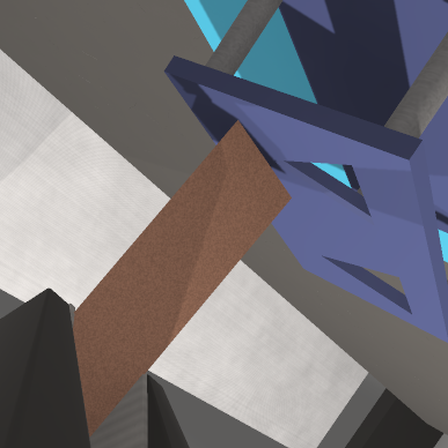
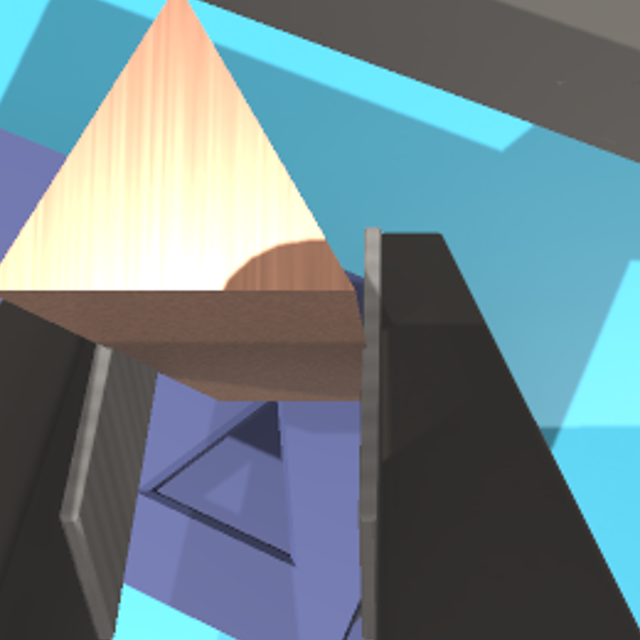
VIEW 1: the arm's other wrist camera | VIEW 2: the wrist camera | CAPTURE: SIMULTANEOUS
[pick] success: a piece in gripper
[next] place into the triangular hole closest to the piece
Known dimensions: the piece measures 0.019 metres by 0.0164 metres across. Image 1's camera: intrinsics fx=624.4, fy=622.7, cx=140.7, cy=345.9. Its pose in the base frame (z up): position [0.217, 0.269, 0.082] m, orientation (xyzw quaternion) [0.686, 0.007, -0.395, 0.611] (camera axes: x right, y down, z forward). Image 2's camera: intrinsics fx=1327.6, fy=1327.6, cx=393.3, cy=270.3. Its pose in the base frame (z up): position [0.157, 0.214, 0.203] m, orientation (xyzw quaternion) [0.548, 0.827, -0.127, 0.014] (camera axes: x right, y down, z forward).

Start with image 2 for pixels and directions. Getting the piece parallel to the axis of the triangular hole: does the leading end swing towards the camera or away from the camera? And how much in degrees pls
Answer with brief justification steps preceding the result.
If it were straight, the piece would be seen about 16° from end-on
It's seen about 7° from end-on
Its back end leans 16 - 7 = 9° towards the camera, so its leading end points away from the camera
Final answer: Towards, 9°
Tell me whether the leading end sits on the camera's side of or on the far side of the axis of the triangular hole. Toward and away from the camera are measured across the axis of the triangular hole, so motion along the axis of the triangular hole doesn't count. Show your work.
Image 2: leading end at (298, 354), triangular hole at (236, 479)
Image 1: leading end at (247, 158), triangular hole at (331, 184)
Let g be the gap along the axis, d the offset away from image 2's camera, and s the offset downward in image 2
s ≈ -16.4 mm
In image 2 it looks -4.7 mm out along the axis: 0.28 g + 0.94 d + 0.17 s = -4.7
In image 1 it looks 3.7 mm out along the axis: 0.95 g + 0.26 d - 0.15 s = 3.7
Solving: g = 2.0 mm, d = -2.6 mm
Final answer: Camera's side
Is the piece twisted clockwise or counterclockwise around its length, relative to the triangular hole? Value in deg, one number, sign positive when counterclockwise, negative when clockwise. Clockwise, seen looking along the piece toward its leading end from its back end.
24
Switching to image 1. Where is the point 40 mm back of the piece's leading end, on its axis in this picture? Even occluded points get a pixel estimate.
(107, 324)
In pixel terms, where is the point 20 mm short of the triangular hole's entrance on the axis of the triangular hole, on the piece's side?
(265, 282)
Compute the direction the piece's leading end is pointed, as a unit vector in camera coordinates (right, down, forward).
[0.64, -0.77, 0.07]
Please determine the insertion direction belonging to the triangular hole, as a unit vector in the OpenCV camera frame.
[0.55, -0.83, -0.06]
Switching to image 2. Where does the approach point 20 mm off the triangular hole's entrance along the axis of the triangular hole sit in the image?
(184, 471)
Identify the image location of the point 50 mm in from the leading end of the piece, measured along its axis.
(255, 297)
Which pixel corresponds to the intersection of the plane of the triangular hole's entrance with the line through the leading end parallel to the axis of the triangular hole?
(301, 357)
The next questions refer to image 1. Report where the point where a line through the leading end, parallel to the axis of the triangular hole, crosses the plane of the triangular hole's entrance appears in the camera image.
(253, 149)
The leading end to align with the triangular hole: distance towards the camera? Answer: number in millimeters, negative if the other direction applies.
7.2
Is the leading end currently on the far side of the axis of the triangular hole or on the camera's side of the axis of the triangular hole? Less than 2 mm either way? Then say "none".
Far side
